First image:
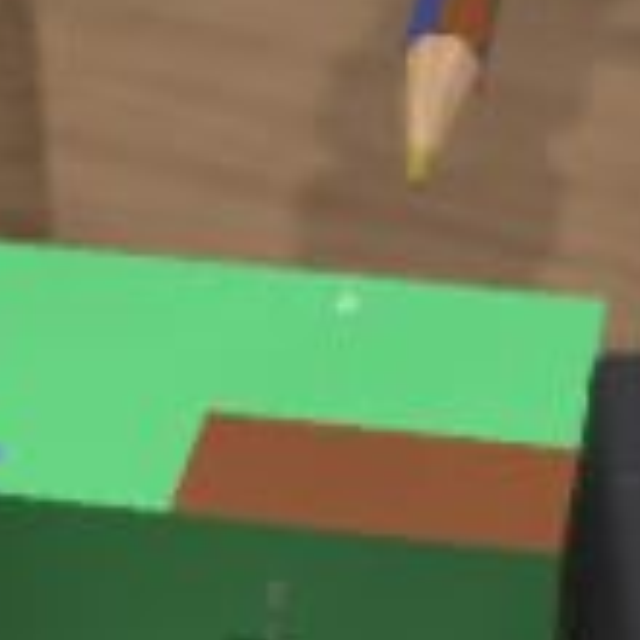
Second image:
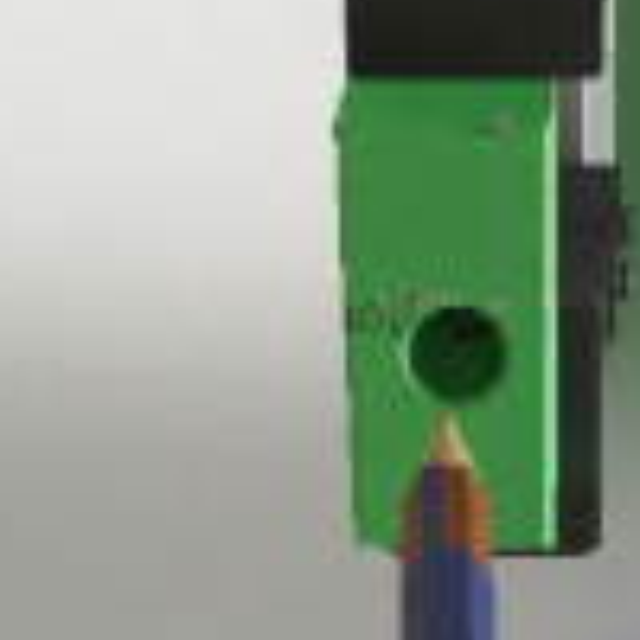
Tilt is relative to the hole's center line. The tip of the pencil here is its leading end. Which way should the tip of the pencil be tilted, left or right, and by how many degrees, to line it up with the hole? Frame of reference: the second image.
Right, 3 degrees

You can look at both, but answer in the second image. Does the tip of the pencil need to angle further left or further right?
Further right

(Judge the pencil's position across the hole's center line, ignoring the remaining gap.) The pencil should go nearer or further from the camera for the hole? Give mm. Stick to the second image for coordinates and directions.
Further, 4.6 mm.

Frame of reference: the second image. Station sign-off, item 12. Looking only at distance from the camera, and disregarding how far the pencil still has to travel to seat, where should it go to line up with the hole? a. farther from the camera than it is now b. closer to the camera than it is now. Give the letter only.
a

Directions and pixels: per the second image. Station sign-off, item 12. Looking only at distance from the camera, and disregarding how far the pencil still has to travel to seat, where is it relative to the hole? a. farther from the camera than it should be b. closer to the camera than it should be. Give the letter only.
b
